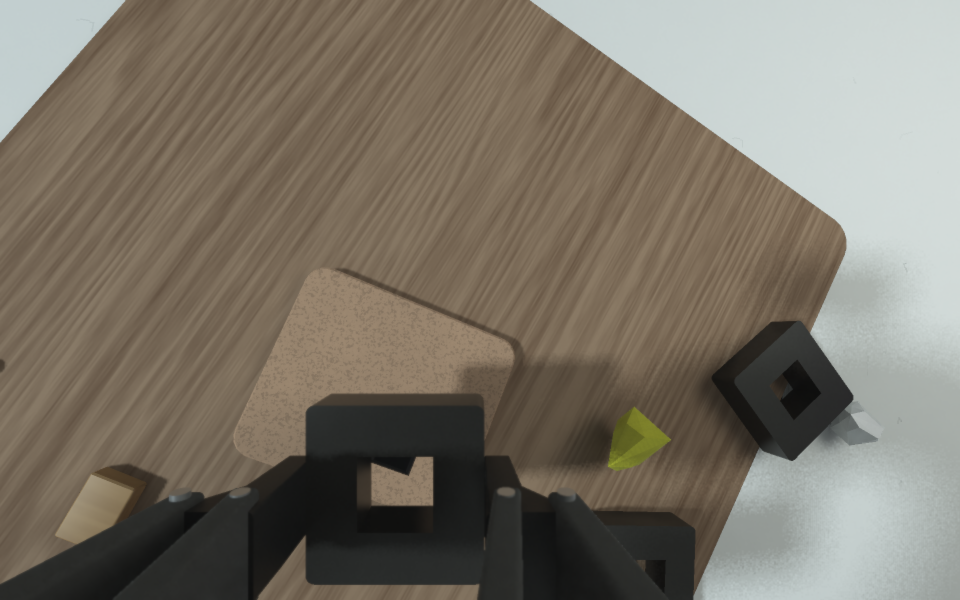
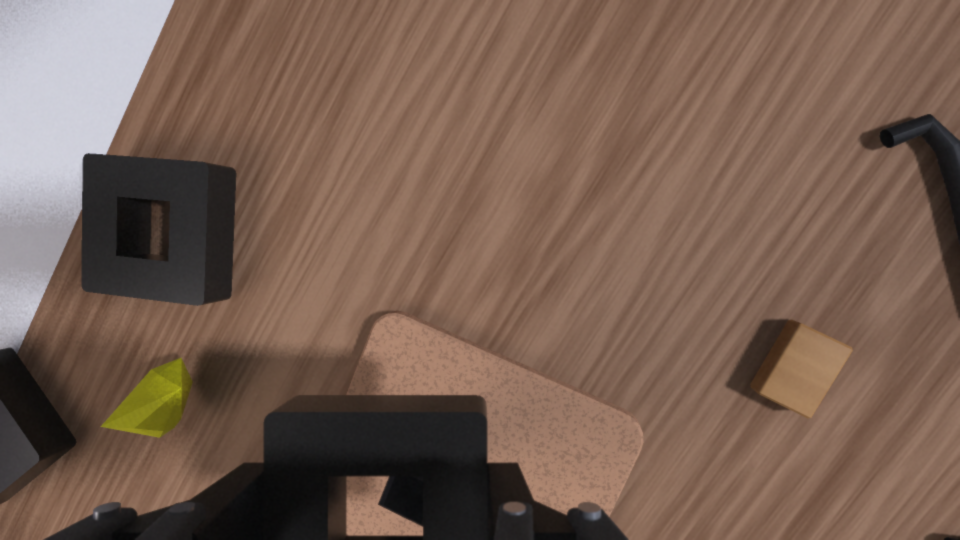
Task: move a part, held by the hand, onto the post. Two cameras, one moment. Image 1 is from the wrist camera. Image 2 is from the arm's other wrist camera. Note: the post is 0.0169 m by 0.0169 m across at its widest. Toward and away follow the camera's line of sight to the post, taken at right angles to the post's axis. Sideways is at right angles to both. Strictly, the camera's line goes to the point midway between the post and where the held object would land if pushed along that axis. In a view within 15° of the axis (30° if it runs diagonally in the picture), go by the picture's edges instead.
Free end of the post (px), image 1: x=396, y=448
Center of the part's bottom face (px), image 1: x=405, y=472
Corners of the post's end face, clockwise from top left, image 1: x=387, y=426, x=418, y=438, x=405, y=471, x=373, y=459
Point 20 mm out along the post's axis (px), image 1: x=394, y=466
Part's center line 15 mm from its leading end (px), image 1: x=396, y=492
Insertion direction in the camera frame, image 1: [-0.16, 0.08, 0.98]
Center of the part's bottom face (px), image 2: x=388, y=493
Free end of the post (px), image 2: x=409, y=496
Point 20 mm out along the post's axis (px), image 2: x=386, y=536
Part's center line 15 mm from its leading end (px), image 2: x=377, y=519
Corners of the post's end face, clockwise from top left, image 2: x=397, y=469, x=435, y=487, x=420, y=524, x=383, y=505
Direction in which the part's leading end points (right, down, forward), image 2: [0.00, 0.00, 1.00]
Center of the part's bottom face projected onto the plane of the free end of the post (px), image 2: x=398, y=477
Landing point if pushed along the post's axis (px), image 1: x=405, y=463

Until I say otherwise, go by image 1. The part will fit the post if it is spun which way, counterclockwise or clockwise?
clockwise

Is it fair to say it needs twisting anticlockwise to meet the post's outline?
No

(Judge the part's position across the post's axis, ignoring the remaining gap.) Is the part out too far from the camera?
Yes

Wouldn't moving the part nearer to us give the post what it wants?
Yes

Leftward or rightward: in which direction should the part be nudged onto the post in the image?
Leftward

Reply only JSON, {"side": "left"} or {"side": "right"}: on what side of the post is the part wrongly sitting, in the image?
{"side": "right"}

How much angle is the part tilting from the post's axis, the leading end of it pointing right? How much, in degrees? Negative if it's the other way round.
8.9

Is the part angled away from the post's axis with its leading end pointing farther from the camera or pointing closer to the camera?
Closer

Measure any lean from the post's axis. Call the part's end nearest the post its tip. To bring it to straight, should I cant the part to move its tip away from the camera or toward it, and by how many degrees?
Tip away from the camera, 5.5°

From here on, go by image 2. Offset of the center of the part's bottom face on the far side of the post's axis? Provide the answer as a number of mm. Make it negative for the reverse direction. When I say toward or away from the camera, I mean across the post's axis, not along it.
-3.2
